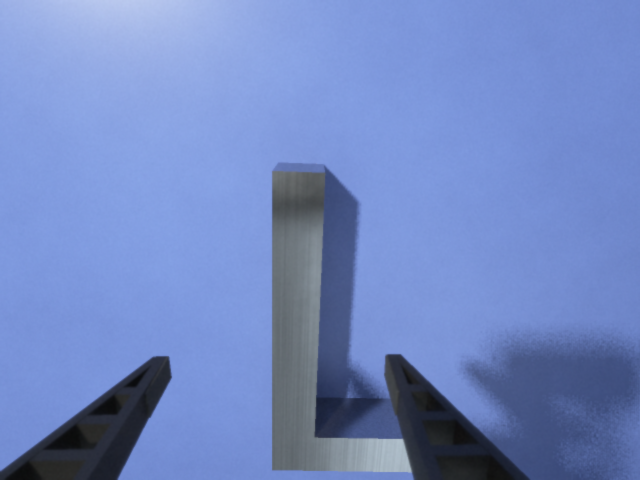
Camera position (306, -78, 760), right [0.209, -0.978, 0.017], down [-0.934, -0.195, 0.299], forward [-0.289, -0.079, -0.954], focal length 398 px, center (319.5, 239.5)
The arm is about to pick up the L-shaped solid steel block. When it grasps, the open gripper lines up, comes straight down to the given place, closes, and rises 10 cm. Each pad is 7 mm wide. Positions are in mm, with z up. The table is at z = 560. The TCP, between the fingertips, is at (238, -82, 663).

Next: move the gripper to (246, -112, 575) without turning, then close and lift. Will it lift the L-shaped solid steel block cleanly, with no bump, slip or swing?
No.

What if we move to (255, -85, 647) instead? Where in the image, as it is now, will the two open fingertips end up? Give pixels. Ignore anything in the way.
(203, 289) and (398, 288)

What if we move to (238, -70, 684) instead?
(88, 411) and (349, 408)
